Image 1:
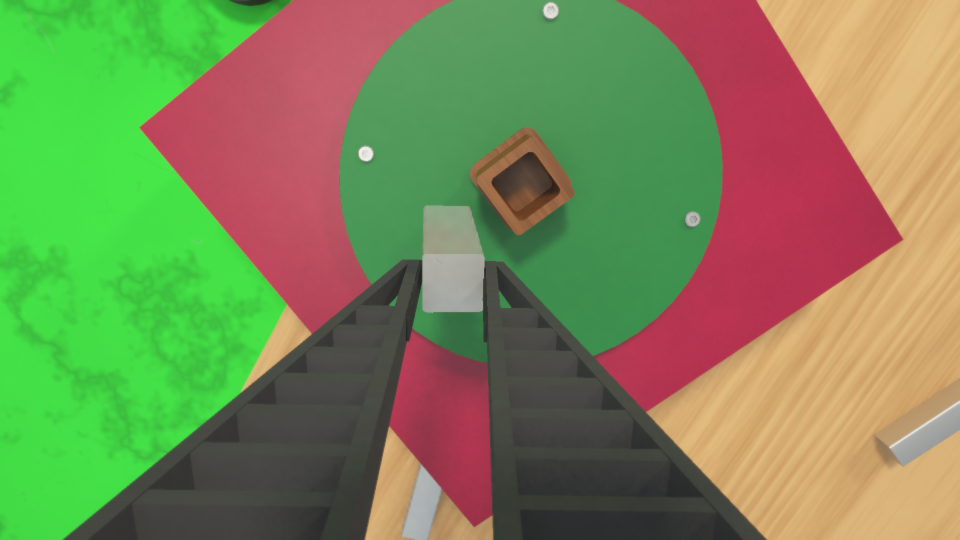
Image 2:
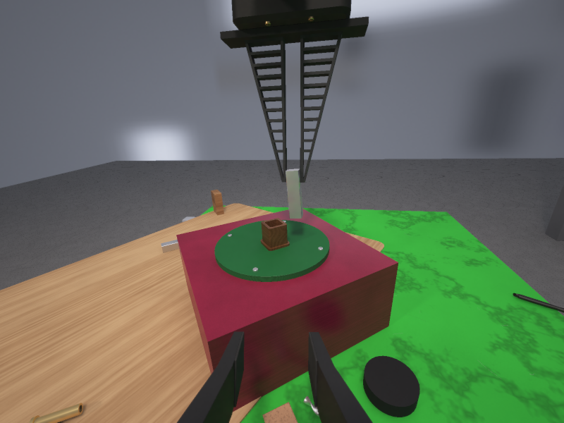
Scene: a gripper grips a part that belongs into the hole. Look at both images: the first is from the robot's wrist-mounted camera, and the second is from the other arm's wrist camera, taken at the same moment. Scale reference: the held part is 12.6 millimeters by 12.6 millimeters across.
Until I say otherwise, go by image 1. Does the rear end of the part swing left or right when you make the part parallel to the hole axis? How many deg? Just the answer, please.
left, 3.7°
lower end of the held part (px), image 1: (446, 228)
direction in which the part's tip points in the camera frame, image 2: [0.09, 0.95, 0.28]
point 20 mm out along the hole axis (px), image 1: (531, 194)
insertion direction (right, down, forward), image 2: [0.04, 0.93, 0.37]
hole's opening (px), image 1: (525, 186)
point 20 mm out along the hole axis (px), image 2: (272, 204)
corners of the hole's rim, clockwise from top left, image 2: (264, 222), (277, 219), (283, 224), (270, 227)
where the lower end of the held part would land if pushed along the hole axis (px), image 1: (447, 226)

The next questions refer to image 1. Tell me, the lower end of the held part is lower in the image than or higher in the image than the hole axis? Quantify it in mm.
lower, 11.0 mm

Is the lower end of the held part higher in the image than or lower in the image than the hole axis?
lower
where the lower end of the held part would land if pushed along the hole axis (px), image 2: (296, 219)

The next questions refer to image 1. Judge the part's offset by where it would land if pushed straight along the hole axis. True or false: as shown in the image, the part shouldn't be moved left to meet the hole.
True

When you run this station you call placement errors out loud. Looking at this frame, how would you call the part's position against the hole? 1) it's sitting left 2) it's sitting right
1
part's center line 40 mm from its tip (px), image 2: (293, 177)
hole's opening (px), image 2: (273, 223)
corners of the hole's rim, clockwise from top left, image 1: (488, 181), (531, 149), (562, 191), (519, 223)
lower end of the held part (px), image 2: (296, 216)
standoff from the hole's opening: 3.1 mm
